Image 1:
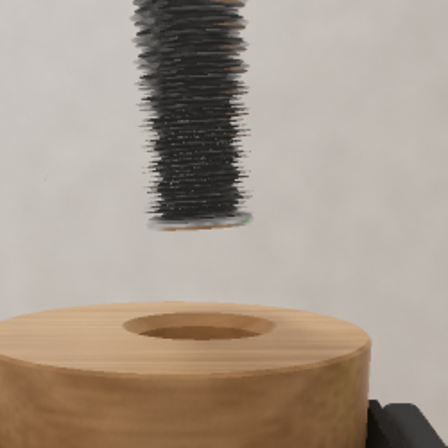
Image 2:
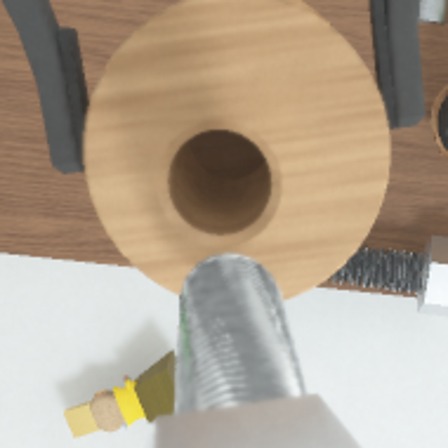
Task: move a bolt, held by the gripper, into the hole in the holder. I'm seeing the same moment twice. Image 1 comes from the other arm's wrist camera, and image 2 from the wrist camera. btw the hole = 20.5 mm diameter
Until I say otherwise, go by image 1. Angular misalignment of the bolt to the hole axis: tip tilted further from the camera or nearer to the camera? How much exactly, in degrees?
Nearer, 1 degree
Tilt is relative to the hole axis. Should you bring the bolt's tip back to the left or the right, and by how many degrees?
The left, 3°
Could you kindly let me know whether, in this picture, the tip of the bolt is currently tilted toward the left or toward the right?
The tip is tilted toward the right.
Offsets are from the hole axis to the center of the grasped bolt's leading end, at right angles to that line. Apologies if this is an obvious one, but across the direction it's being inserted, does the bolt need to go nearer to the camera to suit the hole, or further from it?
nearer
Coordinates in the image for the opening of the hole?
(199, 325)
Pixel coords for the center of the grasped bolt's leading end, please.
(199, 226)
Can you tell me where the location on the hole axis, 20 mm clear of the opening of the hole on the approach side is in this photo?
(200, 195)
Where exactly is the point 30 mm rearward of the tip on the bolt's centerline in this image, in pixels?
(190, 42)
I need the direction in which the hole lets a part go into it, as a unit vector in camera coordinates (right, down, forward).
[0.00, 0.96, 0.27]
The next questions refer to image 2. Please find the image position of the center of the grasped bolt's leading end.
(230, 302)
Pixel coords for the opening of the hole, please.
(219, 184)
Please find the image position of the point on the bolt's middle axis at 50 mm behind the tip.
(239, 386)
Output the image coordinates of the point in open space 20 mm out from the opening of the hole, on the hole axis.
(215, 203)
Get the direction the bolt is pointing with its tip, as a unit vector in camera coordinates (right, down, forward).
[-0.06, -0.41, 0.91]
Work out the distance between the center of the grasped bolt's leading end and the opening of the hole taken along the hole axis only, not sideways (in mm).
13.9 mm
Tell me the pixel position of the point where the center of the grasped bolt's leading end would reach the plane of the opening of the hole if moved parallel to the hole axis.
(232, 285)
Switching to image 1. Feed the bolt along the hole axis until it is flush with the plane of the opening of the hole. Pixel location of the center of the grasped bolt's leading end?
(199, 305)
